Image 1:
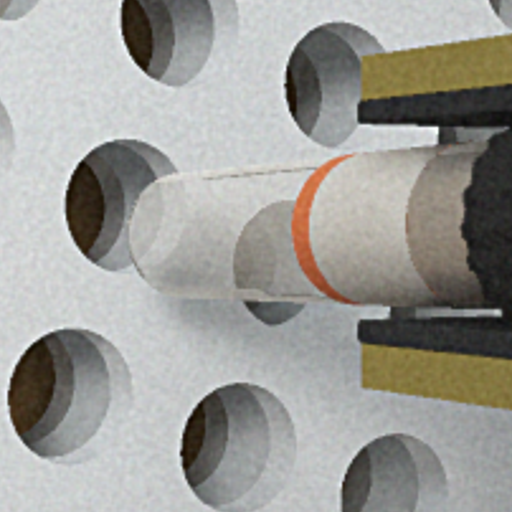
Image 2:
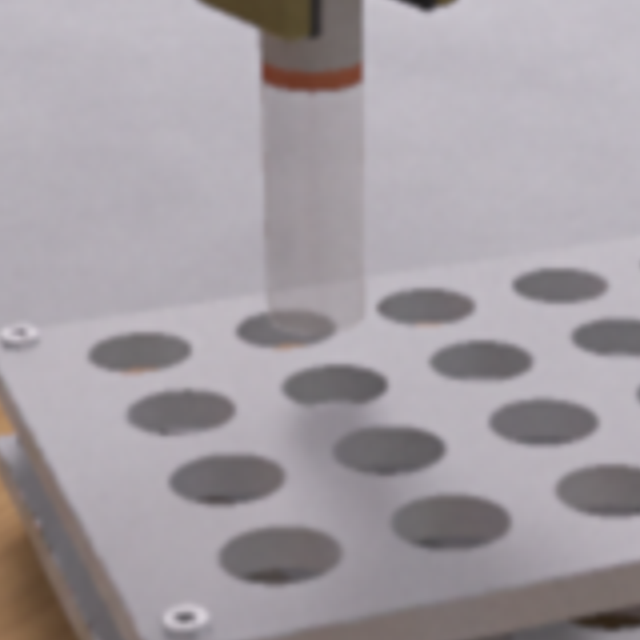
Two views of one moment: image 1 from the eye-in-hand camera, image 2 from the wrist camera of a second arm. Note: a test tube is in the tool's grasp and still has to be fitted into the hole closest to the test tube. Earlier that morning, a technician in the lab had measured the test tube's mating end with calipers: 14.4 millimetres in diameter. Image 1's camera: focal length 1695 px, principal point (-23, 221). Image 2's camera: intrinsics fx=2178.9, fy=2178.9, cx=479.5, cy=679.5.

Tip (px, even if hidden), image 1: (179, 235)
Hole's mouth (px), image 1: (126, 206)
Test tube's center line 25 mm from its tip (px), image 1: (295, 231)
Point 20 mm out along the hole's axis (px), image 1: (204, 204)
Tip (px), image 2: (316, 318)
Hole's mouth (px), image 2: (334, 385)
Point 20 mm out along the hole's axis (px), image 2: (329, 260)
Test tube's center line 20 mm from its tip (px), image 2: (314, 188)
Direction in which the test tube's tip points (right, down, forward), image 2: [-0.02, 0.85, 0.52]
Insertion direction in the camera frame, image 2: [0.01, 0.85, 0.53]
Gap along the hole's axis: 0.0121 m
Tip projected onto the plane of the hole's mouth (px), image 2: (319, 394)
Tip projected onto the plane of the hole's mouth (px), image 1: (133, 235)
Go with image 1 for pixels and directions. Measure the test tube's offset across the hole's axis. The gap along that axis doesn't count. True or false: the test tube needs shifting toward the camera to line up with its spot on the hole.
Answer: True
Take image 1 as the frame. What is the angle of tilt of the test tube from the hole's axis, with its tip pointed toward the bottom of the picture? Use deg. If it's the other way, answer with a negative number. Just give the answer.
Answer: 1
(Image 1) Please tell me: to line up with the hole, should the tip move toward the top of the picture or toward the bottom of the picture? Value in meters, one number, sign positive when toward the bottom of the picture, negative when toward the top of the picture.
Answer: -0.0035
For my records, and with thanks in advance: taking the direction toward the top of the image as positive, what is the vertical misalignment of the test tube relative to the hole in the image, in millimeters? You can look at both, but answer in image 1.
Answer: -3.5 mm
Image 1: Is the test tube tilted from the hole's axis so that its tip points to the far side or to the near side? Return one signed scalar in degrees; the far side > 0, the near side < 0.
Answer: -1
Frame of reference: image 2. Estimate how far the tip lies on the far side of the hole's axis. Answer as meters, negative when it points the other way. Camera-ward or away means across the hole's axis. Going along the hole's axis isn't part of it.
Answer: -0.0028
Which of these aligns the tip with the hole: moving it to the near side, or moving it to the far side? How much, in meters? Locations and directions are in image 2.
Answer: 0.0028 m to the far side
